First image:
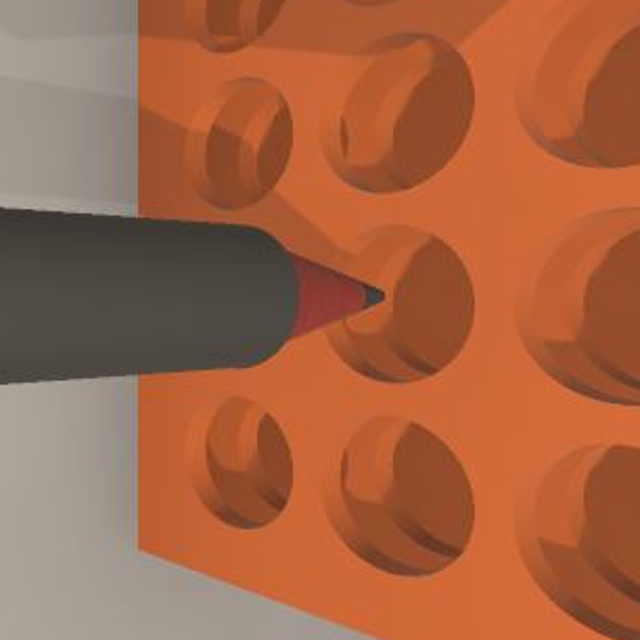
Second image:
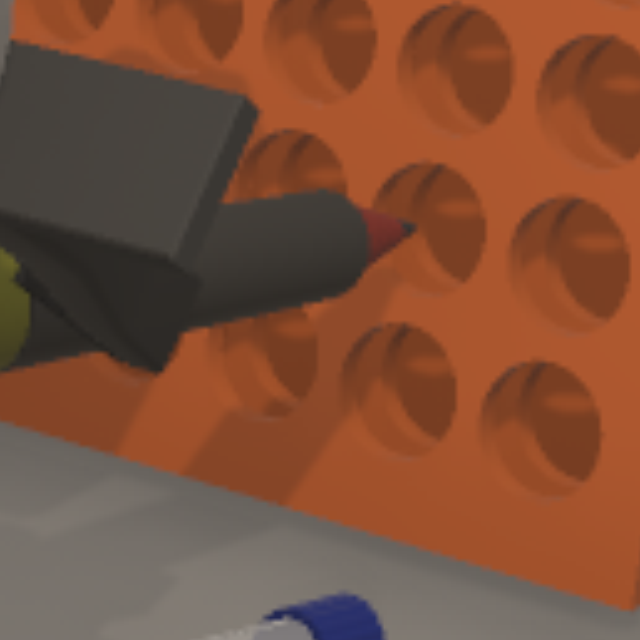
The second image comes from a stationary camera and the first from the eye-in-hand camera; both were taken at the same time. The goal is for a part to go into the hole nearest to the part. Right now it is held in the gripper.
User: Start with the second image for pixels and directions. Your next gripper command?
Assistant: It's lined up and straight, so guide it straight in.
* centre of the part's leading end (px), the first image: (379, 296)
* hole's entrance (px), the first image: (390, 304)
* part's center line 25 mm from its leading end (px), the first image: (275, 296)
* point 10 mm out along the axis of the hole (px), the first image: (352, 304)
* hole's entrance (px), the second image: (426, 230)
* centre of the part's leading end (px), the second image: (411, 228)
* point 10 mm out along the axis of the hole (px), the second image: (400, 234)
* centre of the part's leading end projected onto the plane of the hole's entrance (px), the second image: (420, 226)
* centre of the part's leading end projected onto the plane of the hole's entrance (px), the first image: (393, 296)

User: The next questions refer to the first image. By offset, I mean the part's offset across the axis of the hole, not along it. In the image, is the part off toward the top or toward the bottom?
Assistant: Top

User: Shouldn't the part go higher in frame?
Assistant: No
